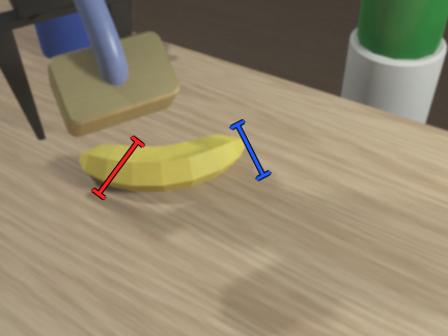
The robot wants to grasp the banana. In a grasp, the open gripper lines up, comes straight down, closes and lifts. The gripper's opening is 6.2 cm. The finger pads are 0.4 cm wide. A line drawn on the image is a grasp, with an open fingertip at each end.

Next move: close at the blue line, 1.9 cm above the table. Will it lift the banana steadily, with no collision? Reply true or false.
false
